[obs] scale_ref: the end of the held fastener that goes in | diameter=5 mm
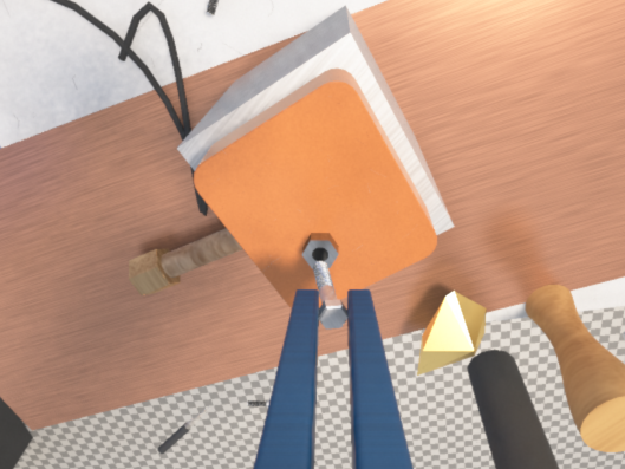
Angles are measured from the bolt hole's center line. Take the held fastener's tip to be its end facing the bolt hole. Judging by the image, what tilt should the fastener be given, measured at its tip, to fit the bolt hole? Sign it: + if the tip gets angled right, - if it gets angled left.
9°

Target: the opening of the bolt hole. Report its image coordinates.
(320, 254)

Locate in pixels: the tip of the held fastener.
(320, 267)

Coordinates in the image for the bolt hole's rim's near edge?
(320, 247)

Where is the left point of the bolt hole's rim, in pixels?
(311, 254)

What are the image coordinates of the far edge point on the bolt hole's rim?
(319, 261)

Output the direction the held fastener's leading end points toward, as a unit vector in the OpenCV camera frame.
[-0.15, -0.51, 0.85]

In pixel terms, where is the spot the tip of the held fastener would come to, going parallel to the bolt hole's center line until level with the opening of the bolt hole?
(321, 254)
